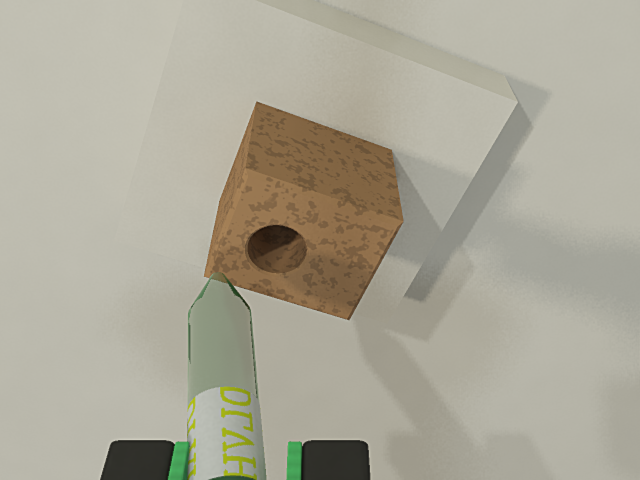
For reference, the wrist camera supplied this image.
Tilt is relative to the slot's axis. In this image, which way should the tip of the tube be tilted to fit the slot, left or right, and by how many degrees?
Right, 8 degrees
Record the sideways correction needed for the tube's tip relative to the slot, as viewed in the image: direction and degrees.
Right, 8°
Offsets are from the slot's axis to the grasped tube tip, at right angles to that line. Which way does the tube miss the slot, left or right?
left
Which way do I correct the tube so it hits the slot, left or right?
right
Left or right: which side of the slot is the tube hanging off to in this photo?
left
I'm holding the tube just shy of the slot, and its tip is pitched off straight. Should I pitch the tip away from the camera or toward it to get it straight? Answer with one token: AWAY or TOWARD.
AWAY
